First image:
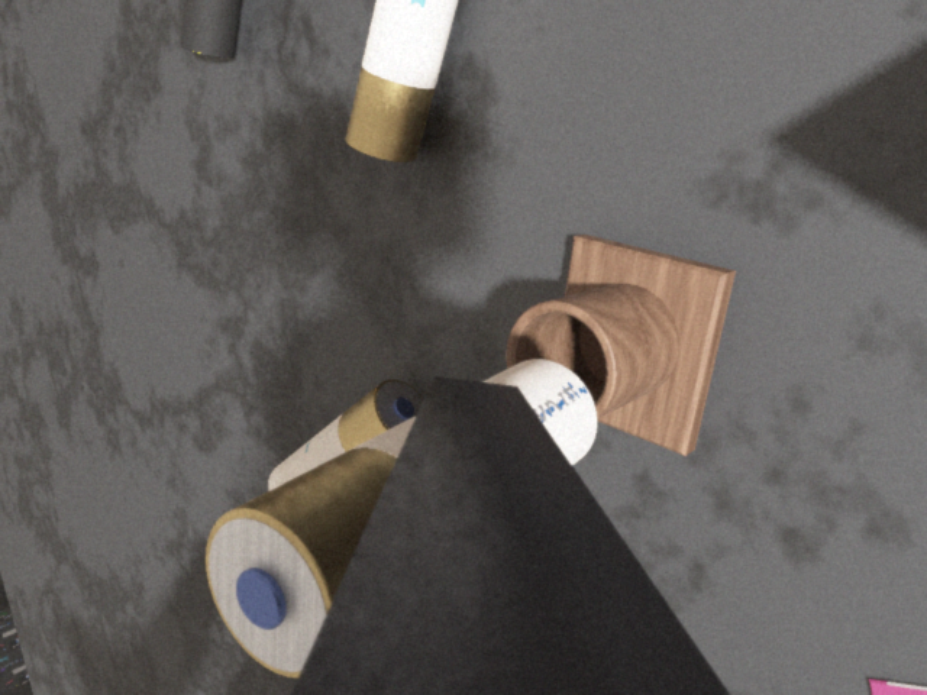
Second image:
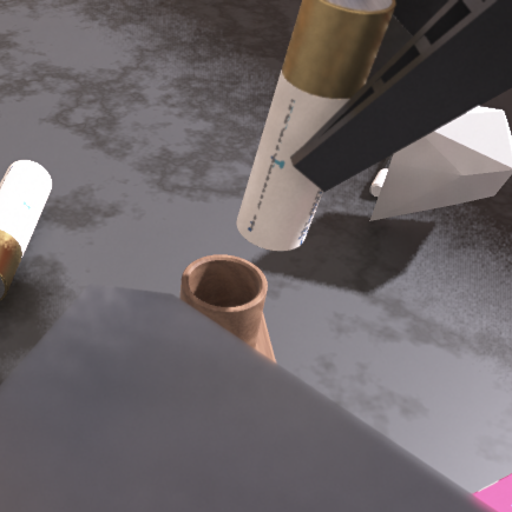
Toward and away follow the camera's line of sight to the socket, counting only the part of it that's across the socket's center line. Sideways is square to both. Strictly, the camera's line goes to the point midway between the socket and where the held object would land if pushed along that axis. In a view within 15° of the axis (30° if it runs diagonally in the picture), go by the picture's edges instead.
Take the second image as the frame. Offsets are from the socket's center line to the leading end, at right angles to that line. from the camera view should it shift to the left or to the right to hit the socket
to the left
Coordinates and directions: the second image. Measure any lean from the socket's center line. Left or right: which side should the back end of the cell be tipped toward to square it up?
Left
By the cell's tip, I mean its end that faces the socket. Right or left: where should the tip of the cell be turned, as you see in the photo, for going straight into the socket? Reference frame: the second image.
right
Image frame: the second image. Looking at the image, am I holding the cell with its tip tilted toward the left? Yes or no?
Yes
